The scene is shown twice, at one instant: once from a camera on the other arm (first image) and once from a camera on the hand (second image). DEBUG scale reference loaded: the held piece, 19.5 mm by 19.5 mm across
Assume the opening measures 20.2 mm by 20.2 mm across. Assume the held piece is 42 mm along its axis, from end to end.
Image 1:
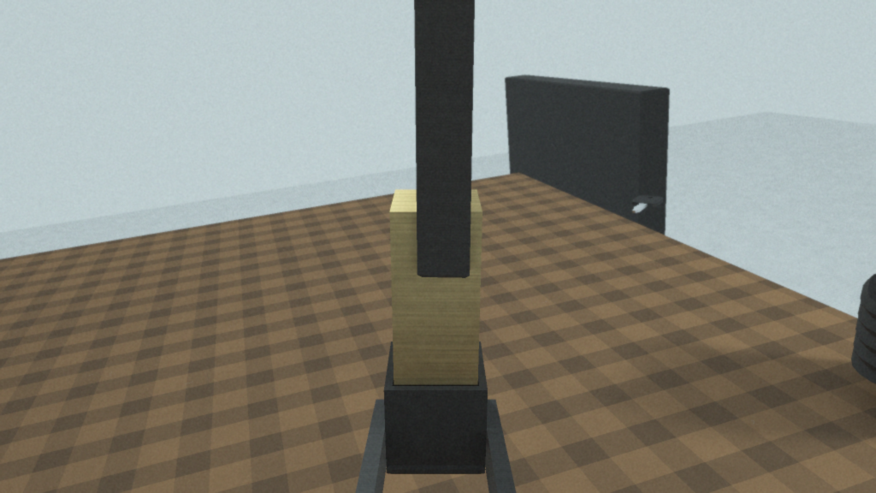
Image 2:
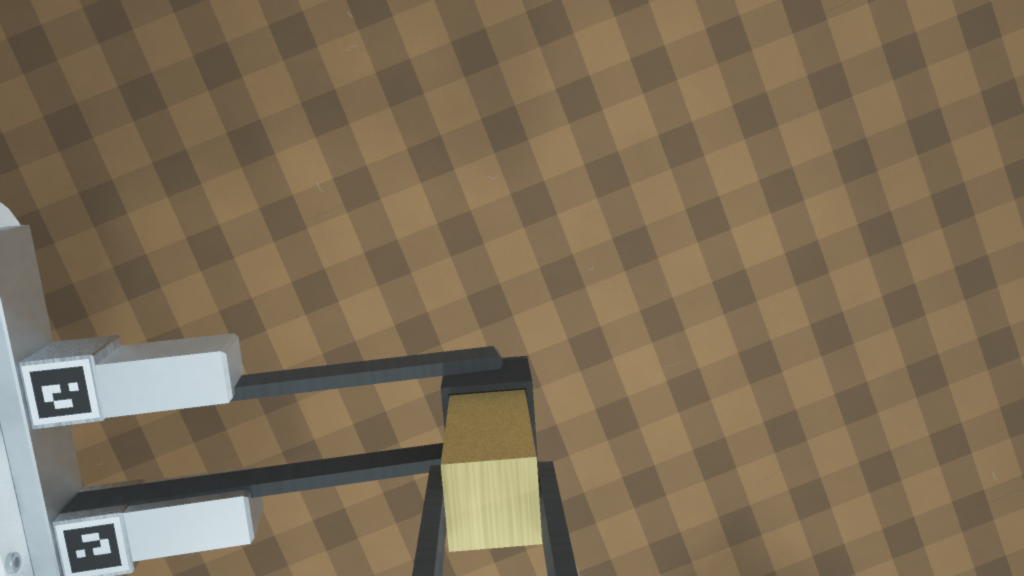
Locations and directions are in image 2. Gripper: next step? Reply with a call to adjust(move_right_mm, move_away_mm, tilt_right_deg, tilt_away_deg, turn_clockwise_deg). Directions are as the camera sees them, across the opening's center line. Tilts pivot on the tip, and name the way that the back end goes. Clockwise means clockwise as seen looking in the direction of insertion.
adjust(0.0, 0.0, 0, 0, 0)

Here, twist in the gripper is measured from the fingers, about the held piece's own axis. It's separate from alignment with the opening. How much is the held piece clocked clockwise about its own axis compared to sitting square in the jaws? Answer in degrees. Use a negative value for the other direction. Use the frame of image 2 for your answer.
-3

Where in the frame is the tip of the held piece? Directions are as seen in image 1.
[435, 363]

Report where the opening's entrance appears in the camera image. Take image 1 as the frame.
[435, 364]

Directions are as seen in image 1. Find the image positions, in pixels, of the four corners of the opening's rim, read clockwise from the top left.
[397, 344], [474, 344], [479, 386], [392, 386]

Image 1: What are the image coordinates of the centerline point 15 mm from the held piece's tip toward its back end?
[435, 308]

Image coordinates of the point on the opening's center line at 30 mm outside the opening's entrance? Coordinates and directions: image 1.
[435, 249]

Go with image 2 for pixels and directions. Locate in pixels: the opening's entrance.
[490, 427]

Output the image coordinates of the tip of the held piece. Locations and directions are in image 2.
[490, 428]

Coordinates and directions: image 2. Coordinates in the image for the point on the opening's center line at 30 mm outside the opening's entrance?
[491, 478]

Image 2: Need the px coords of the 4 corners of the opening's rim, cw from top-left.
[448, 394], [525, 388], [530, 460], [454, 466]

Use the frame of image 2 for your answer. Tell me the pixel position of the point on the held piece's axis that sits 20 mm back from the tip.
[490, 460]

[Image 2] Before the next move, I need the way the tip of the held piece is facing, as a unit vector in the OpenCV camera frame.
[-0.04, -0.20, 0.98]

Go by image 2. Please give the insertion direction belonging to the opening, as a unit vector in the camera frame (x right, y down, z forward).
[-0.04, -0.20, 0.98]

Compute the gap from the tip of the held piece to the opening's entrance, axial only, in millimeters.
0

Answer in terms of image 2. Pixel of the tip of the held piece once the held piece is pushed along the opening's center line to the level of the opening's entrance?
[490, 427]

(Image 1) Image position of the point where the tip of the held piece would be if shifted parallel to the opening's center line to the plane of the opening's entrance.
[435, 364]
